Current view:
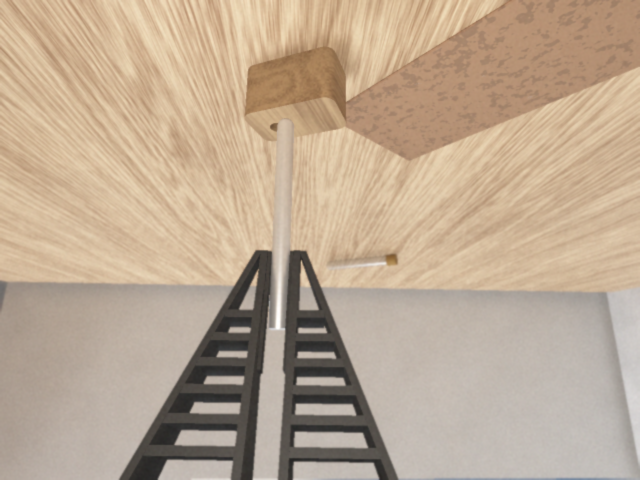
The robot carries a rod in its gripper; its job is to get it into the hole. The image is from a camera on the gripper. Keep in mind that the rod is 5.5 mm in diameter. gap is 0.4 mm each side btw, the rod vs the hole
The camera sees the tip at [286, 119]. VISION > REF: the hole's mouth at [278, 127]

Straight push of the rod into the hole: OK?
Not yet. Move the rod 2.6 mm left and 16.2 mm farther from the camera. Then guide it straight in.
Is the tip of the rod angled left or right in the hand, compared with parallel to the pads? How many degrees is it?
0°
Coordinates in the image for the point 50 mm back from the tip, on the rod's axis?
[280, 269]
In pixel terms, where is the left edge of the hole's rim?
[269, 126]
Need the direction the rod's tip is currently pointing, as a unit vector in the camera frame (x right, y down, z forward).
[0.01, -0.96, 0.27]
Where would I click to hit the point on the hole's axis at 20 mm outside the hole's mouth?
[275, 177]
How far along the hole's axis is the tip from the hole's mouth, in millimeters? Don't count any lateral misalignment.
6.8 mm
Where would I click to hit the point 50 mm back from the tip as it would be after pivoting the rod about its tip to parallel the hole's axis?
[280, 269]
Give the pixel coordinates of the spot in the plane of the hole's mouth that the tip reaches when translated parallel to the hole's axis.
[286, 101]
